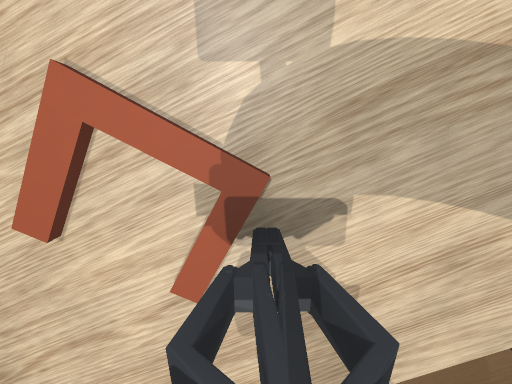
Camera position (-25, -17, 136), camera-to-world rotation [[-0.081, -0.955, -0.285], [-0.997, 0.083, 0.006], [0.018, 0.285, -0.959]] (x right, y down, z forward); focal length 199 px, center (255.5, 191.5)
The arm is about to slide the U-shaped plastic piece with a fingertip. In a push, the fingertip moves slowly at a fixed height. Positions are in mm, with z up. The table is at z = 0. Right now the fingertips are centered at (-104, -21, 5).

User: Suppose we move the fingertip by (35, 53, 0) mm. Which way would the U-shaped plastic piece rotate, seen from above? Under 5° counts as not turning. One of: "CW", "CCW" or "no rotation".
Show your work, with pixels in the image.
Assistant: The push goes from (266, 242) to (187, 204).
In the image, it goes mostly left.
The center of mass is at (148, 185).
The push's line passes through the center of mass.
Pushing left, through the center of mass, slides it with almost no turn.
Answer: no rotation

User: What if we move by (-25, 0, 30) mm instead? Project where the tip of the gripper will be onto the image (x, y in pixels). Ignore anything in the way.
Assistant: (271, 302)

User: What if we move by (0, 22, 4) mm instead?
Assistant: (236, 247)
